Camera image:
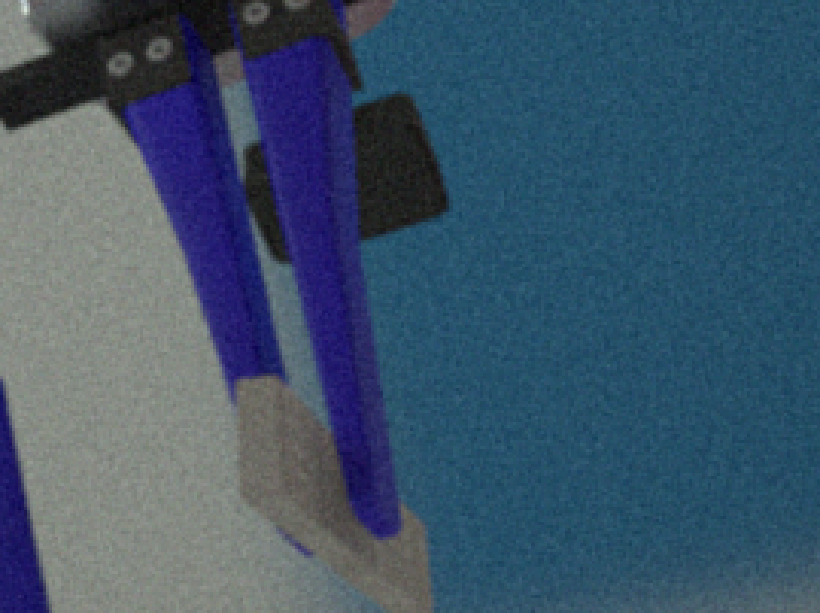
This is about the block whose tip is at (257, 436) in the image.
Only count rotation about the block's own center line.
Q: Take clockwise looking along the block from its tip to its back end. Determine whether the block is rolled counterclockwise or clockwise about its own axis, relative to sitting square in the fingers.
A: clockwise
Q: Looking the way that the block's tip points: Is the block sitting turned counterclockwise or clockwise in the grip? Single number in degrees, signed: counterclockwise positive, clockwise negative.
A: 10
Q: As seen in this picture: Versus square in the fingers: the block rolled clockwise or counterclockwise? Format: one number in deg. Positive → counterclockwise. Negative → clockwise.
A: -10
